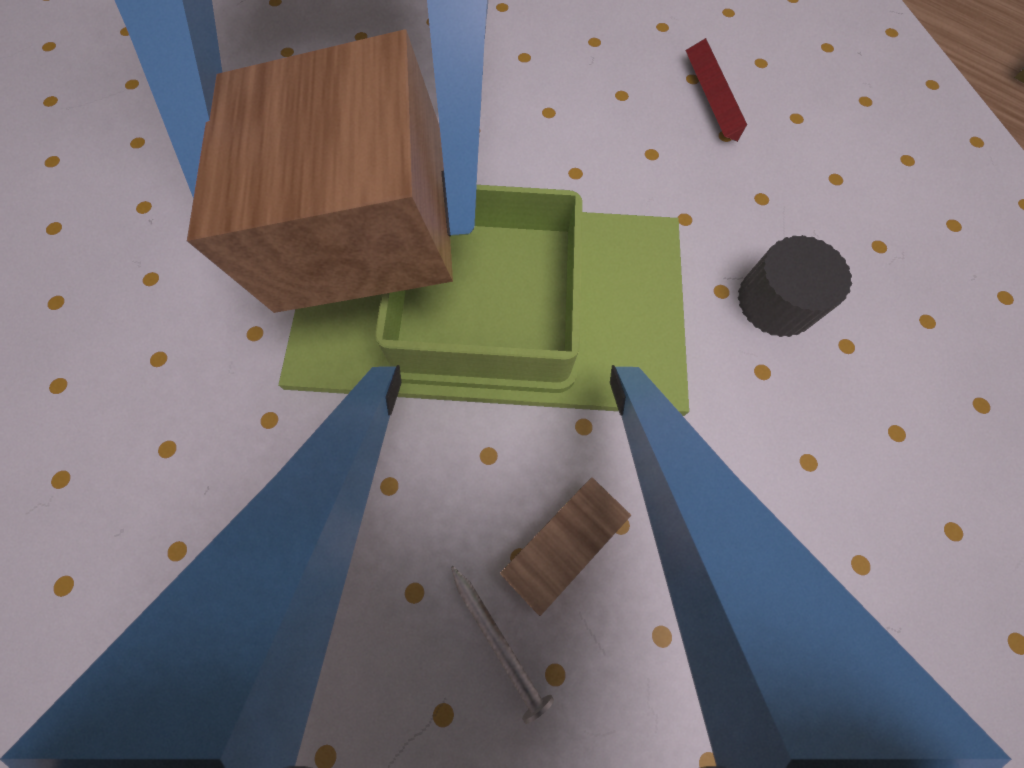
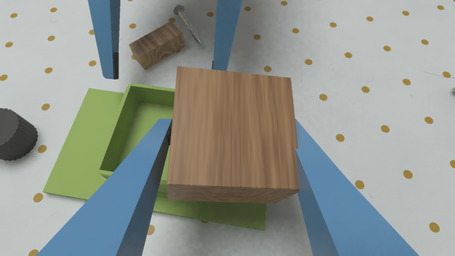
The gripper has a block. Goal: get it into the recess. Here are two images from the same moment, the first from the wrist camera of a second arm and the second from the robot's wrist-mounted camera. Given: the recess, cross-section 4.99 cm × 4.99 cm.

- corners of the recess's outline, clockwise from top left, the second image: (130, 85), (217, 97), (199, 185), (99, 169)

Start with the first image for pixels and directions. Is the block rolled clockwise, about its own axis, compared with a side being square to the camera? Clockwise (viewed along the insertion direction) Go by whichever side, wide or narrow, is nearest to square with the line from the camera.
yes
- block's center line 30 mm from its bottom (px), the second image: (235, 126)
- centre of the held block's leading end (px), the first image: (362, 222)
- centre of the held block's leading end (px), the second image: (223, 151)

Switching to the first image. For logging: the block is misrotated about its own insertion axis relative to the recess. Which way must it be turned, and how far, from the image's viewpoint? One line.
clockwise 9.3 degrees

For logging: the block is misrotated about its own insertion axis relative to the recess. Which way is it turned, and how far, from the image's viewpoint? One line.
counterclockwise 9.3 degrees
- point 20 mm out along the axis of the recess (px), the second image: (152, 113)
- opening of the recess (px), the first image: (484, 263)

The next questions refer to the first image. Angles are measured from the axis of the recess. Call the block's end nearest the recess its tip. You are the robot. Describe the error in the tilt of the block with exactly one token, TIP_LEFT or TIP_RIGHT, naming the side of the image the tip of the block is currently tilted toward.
TIP_RIGHT
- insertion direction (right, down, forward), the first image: [-0.01, 0.33, 0.94]

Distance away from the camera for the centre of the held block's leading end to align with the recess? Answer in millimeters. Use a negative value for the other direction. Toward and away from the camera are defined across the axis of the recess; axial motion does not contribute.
-17.5
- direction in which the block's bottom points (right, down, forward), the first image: [0.16, 0.35, 0.92]
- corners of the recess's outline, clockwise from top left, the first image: (406, 185), (575, 195), (571, 351), (382, 339)

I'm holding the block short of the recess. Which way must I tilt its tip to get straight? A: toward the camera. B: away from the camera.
B
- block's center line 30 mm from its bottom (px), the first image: (306, 135)
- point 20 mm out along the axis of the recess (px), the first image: (481, 217)
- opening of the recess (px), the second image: (162, 131)
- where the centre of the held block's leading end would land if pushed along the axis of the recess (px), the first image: (367, 233)
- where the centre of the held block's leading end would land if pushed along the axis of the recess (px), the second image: (223, 154)

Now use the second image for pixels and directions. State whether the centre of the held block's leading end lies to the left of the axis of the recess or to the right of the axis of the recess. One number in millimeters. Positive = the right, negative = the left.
26.7

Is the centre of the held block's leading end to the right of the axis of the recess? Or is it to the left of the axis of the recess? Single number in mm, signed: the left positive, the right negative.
-26.7
